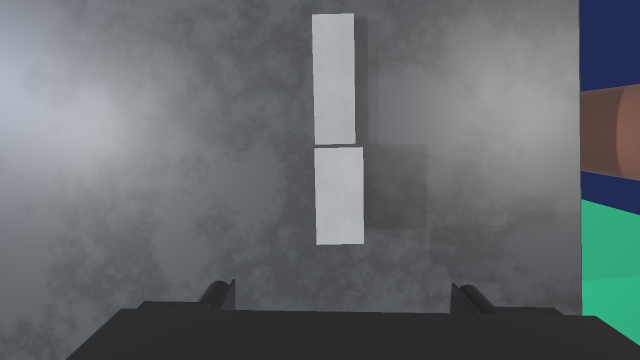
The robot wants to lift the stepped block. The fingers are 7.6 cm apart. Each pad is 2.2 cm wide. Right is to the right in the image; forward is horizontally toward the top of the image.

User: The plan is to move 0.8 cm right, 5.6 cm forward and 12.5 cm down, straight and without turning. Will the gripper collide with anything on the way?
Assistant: Yes.

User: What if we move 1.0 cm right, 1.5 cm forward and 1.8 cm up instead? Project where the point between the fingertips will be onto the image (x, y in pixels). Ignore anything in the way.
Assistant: [380, 289]

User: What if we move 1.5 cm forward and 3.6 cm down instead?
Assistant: [338, 240]

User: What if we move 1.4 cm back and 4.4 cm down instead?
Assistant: [336, 295]

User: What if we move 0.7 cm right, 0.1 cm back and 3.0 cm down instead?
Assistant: [355, 280]

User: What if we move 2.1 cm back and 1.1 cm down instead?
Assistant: [340, 347]

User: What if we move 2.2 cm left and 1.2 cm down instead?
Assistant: [284, 295]

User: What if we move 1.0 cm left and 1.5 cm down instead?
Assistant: [314, 293]

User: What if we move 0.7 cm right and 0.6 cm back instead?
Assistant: [363, 325]
